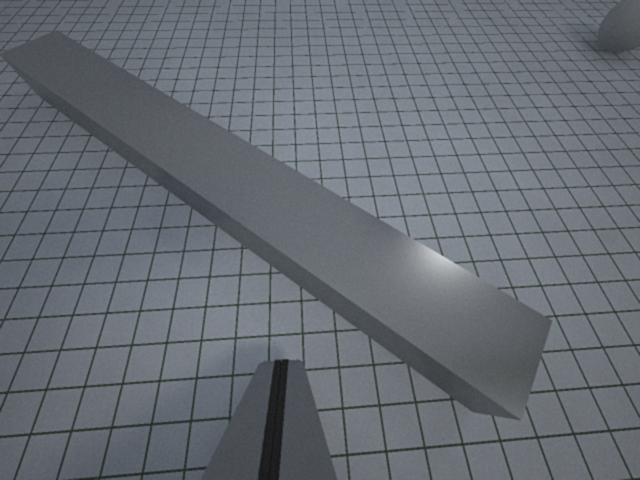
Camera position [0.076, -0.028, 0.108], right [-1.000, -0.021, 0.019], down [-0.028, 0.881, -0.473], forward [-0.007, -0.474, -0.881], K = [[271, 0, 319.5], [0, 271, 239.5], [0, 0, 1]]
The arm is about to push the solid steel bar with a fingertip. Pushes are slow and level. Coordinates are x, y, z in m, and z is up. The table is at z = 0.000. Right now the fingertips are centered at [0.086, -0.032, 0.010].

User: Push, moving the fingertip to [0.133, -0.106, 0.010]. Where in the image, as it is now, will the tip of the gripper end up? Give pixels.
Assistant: [192, 186]

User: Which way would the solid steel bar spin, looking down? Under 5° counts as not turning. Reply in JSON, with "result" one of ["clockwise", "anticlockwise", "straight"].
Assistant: {"result": "straight"}

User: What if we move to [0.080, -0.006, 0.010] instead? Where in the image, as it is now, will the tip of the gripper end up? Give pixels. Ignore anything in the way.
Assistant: [296, 473]

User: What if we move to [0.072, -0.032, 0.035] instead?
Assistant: [331, 365]

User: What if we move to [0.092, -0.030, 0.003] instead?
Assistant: [266, 375]
